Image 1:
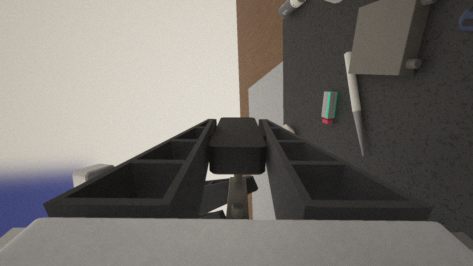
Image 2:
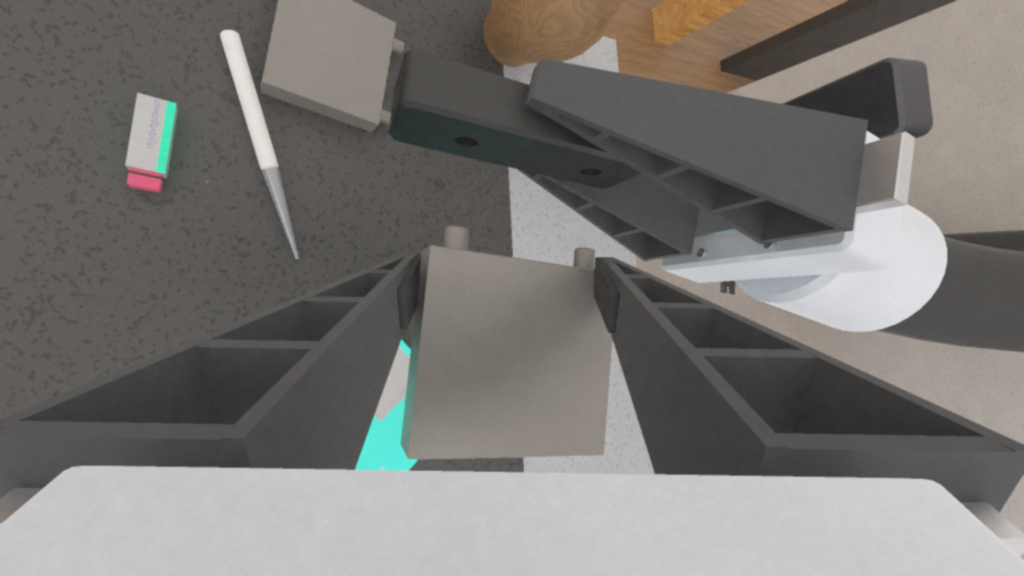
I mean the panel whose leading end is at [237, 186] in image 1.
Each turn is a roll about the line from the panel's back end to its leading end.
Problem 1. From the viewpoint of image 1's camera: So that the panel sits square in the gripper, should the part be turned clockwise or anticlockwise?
clockwise

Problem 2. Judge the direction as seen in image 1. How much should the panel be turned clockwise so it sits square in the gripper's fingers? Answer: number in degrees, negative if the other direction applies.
21

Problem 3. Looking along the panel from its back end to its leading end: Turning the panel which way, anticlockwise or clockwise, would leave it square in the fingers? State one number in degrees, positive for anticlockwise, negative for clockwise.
21

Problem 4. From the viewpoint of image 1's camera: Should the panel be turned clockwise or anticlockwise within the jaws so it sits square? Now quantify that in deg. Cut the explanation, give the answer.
clockwise, 21°
